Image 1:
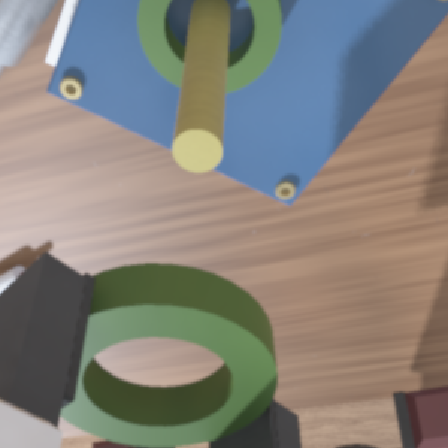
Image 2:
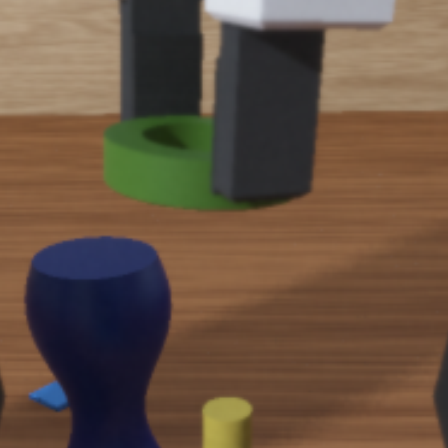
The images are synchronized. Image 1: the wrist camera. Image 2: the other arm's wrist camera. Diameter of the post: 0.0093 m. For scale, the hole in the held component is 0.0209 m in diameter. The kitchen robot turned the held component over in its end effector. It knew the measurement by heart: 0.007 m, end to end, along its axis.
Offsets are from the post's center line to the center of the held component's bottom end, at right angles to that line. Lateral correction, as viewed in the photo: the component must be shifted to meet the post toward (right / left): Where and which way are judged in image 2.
Right

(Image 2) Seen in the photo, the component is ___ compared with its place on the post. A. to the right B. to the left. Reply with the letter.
B

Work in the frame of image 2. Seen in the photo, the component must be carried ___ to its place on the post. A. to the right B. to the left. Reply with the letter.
A

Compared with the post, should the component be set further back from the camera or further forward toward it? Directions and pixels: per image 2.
Further back

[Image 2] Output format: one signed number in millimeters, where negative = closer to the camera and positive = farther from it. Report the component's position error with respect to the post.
-1

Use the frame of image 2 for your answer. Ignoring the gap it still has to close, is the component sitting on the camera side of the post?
Yes

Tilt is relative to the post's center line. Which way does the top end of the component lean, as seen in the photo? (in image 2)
Right

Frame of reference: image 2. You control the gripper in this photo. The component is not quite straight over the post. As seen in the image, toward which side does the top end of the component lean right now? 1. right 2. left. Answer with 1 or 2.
1

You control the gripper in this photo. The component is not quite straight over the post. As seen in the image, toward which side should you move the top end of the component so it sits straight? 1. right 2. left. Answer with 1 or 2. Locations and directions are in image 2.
2
